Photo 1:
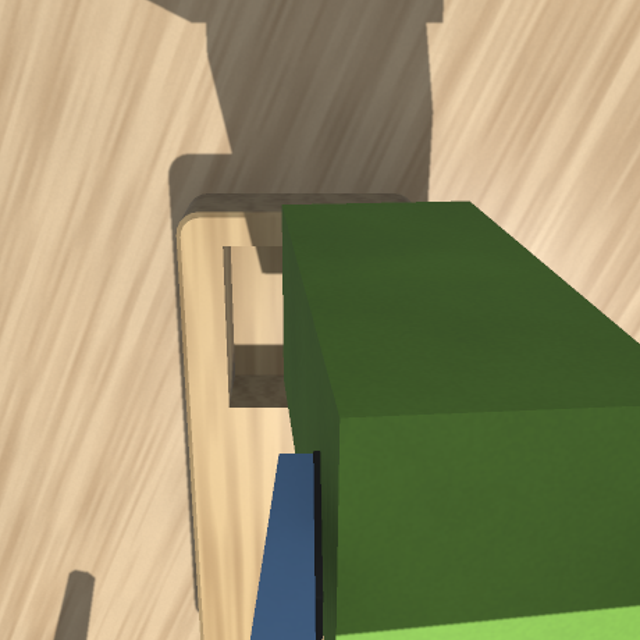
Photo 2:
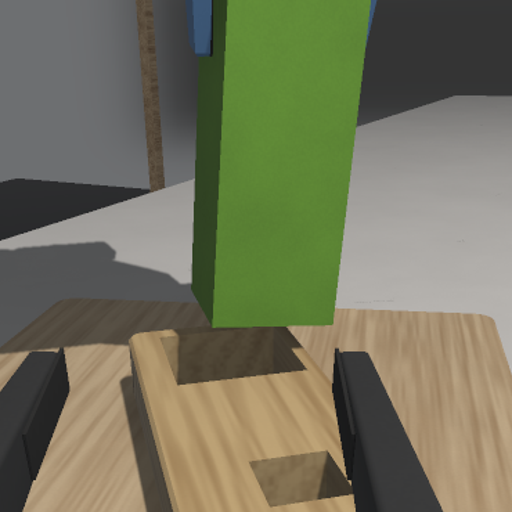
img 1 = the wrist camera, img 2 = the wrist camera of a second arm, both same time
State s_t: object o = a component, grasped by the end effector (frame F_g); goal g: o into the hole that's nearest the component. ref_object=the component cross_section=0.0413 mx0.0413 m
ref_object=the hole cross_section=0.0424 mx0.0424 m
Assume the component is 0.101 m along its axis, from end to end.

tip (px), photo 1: (373, 292)
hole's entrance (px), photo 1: (312, 330)
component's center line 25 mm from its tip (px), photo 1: (393, 333)
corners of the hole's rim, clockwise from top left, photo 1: (222, 245), (403, 245), (395, 407), (229, 407)
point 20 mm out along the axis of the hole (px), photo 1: (313, 362)
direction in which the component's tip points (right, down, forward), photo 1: [-0.09, -0.38, 0.92]
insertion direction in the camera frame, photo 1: [0.00, -0.38, 0.92]
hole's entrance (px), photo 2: (229, 352)
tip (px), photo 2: (258, 306)
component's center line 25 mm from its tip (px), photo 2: (263, 236)
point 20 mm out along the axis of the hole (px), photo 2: (227, 296)
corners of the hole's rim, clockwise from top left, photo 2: (159, 337), (273, 325), (307, 369), (177, 385)
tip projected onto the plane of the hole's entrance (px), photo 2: (259, 335)
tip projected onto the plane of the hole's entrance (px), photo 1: (370, 278)
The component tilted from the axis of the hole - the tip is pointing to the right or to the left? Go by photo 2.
left
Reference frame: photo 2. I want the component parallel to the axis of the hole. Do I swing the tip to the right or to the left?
right
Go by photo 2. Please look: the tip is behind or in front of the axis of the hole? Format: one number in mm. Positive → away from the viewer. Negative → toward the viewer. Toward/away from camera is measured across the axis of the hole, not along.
+15.9
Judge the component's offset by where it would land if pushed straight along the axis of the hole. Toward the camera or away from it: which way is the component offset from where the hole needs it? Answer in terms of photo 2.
Away
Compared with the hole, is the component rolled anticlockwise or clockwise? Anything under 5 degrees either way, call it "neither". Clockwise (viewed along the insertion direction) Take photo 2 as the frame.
neither
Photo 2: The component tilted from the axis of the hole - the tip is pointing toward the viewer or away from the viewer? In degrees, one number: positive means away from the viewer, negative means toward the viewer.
-1
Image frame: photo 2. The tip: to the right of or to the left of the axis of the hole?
right
